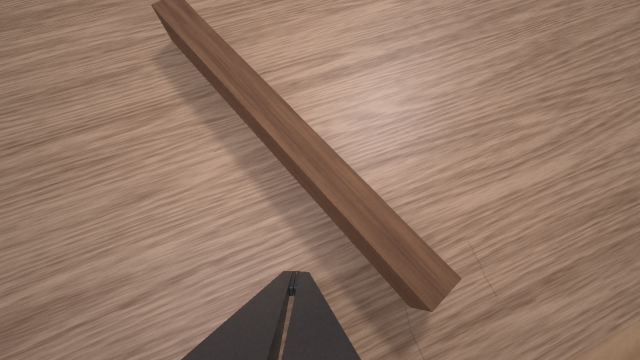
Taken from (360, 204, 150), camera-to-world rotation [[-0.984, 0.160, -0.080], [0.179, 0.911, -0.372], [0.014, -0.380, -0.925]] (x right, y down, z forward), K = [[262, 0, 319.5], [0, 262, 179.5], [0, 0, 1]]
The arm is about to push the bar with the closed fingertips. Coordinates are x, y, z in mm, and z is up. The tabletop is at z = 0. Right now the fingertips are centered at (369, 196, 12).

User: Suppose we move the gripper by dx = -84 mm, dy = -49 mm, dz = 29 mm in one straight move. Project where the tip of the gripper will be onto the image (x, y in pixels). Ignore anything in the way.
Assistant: (447, 135)

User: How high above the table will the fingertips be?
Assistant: 41 mm

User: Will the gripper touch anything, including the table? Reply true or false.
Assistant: true

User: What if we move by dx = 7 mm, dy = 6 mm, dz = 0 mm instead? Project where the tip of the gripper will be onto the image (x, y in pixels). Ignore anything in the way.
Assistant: (283, 290)
